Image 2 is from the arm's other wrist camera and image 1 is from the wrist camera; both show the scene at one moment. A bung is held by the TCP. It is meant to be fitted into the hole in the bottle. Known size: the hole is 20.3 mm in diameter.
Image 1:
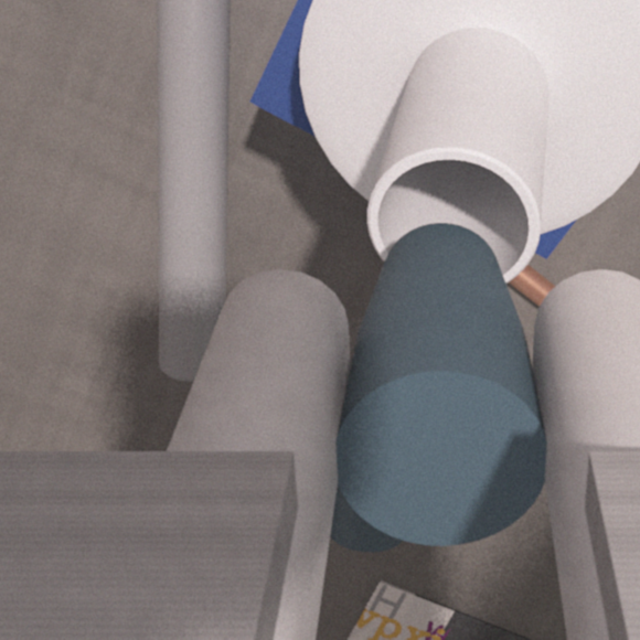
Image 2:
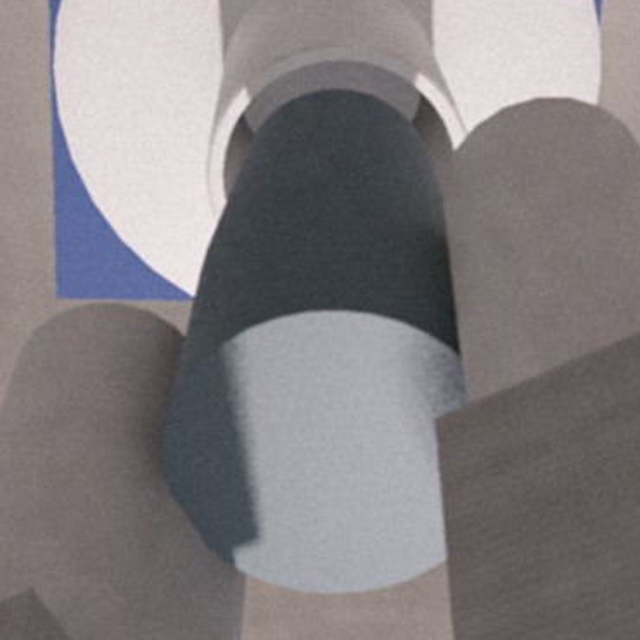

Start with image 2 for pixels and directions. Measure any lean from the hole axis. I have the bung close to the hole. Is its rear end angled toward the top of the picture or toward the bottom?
Bottom
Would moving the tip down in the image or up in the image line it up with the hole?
Down
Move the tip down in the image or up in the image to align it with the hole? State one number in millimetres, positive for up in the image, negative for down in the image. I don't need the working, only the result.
-2.4
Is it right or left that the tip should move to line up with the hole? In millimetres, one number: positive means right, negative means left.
0.5
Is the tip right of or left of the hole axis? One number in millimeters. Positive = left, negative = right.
0.5
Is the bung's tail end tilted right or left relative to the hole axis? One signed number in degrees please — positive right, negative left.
-2
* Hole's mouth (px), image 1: (452,226)
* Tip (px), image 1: (441,276)
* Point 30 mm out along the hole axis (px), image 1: (425,371)
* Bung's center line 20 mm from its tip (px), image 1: (441,356)
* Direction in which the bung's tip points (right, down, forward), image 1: [0.00, -0.47, 0.88]
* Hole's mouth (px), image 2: (340,175)
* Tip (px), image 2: (336,174)
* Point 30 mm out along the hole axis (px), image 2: (352,289)
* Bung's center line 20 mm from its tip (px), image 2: (335,296)
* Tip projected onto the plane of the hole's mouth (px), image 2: (334,149)
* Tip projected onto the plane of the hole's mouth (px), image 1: (448,241)
